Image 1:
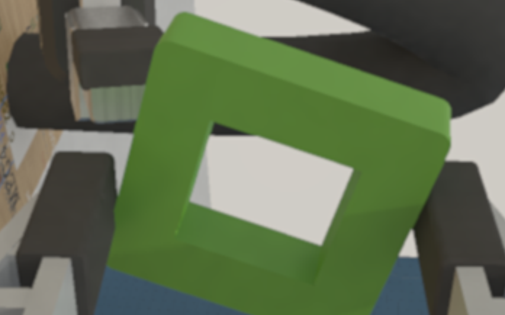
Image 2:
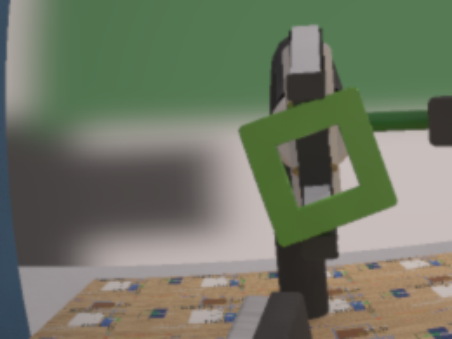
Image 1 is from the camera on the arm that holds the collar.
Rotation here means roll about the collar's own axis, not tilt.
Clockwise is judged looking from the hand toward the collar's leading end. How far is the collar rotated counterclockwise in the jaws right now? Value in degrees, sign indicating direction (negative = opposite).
-15
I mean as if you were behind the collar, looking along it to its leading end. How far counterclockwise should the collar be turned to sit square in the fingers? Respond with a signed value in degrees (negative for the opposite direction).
15
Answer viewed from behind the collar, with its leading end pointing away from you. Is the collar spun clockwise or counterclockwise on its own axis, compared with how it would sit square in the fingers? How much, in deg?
clockwise, 15°
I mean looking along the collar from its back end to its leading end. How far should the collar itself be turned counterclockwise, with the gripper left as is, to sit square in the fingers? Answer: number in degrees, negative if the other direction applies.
15
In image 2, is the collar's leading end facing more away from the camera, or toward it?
toward
